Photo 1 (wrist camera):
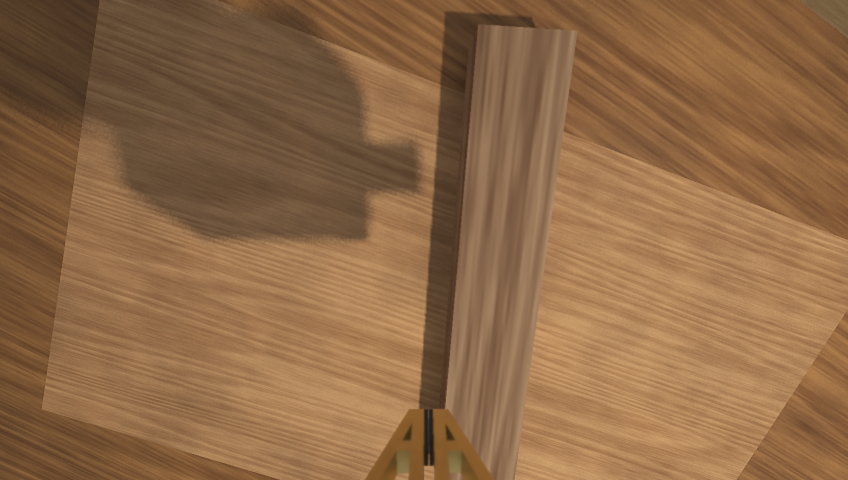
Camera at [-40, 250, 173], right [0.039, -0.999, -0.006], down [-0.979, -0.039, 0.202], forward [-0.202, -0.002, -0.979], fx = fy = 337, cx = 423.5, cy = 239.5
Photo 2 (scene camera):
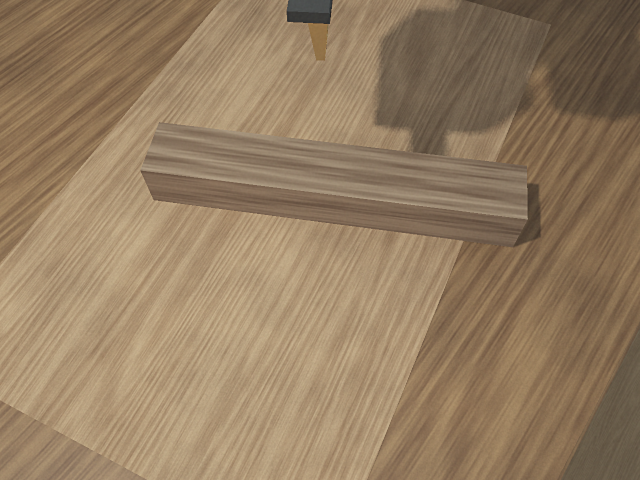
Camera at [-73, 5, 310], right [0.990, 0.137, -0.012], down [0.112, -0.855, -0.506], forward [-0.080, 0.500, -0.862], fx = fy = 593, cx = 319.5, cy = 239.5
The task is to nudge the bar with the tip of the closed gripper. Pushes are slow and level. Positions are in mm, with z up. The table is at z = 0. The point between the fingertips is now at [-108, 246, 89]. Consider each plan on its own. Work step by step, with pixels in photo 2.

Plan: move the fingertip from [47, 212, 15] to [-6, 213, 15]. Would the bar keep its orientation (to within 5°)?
Center of mass: [332, 183]
Path: [577, 215] to [484, 203]
Looking along the push, its line passes 1 mm left of the center of mass.
That leaves almost no lever to turn it.
Answer: Yes.

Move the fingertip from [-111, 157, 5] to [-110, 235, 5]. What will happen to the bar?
Center of mass: [332, 183]
Path: [296, 274] to [318, 167]
Looking along the push, its line passes 12 mm left of the center of mass.
Pushing on the left turns it clockwise.
Answer: It slides, and turns clockwise by about 25° (seen from above).

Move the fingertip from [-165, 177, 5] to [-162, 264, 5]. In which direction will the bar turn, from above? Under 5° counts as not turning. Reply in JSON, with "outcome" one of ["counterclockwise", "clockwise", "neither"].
Center of mass: [332, 183]
Path: [214, 235] to [246, 125]
Looking along the push, its line passes 66 mm left of the center of mass.
Pushing on the left turns it clockwise.
Answer: {"outcome": "clockwise"}

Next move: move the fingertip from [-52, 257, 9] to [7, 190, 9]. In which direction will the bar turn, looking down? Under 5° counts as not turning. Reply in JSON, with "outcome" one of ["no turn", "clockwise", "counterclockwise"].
Center of mass: [332, 183]
Path: [410, 144] to [506, 244]
Looking along the push, its line passes 62 mm left of the center of mass.
Pushing on the left turns it clockwise.
Answer: {"outcome": "clockwise"}

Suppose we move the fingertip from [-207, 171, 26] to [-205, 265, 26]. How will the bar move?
Center of mass: [332, 183]
Path: [133, 216] to [179, 96]
Looking along the push, its line passes 108 mm left of the center of mass.
Pushing on the left turns it clockwise.
Answer: It slides, and turns clockwise by about 25° (seen from above).
